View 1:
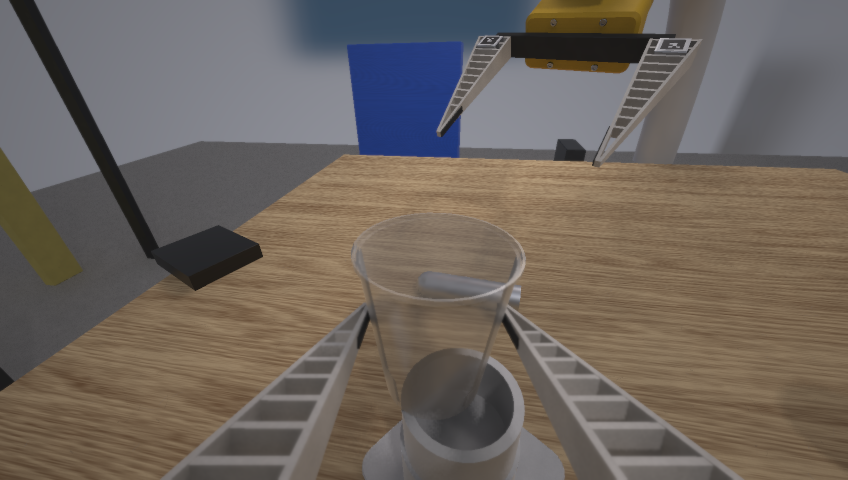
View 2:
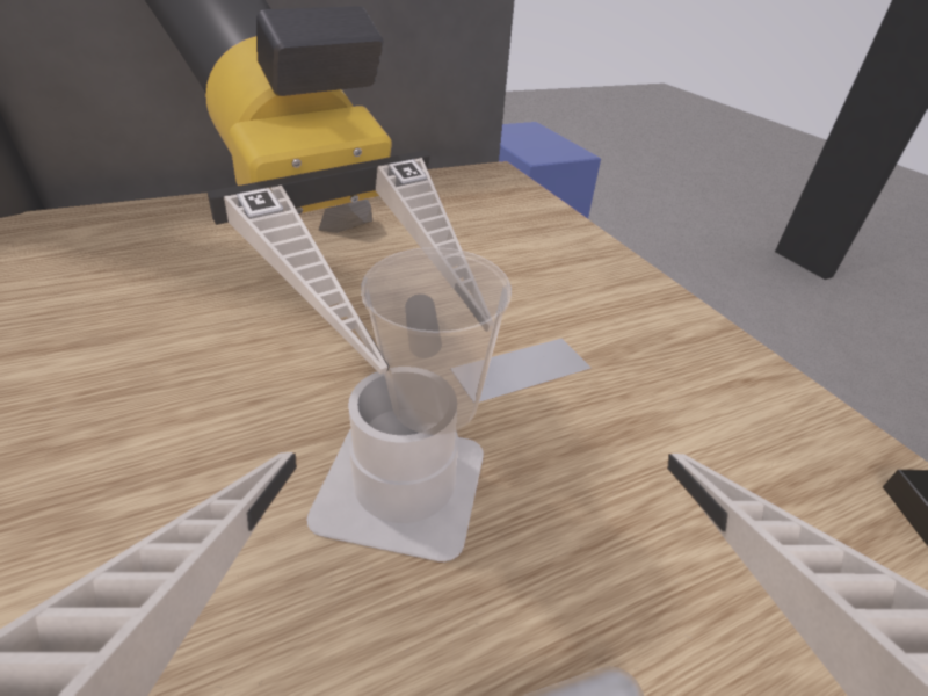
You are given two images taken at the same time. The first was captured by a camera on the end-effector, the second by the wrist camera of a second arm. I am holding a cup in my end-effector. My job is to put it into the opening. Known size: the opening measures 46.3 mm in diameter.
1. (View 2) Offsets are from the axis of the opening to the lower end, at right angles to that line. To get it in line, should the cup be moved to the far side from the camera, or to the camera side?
To the far side from the camera, 1.5 mm.
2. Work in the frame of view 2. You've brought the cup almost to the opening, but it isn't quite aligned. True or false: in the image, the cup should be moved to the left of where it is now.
True
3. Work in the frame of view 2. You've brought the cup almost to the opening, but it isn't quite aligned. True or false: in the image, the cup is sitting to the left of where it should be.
False
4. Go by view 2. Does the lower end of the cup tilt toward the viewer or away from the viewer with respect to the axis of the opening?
away
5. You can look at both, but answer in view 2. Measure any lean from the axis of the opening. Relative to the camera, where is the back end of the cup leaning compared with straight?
Toward the camera
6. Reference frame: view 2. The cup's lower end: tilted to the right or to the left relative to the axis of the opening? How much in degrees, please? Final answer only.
right, 1 deg
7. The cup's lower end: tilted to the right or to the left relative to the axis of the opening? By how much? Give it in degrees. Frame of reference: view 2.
right, 1 deg
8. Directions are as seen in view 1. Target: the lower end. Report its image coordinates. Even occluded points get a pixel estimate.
(432, 375)
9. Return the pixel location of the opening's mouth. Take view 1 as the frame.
(461, 395)
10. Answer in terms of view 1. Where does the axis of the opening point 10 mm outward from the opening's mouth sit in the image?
(462, 381)
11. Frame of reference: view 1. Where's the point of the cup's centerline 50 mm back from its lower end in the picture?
(435, 291)
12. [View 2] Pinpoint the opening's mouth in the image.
(403, 401)
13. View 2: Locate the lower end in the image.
(435, 401)
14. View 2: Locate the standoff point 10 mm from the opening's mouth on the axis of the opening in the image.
(403, 387)
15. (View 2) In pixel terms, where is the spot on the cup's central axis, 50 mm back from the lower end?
(436, 324)
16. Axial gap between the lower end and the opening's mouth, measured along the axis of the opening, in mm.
1.5 mm
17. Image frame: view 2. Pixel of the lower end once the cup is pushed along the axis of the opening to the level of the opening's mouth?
(435, 403)
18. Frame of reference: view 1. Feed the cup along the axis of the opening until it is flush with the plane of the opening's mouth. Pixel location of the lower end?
(432, 377)
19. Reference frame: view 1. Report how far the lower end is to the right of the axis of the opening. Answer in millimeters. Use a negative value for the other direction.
-13.8
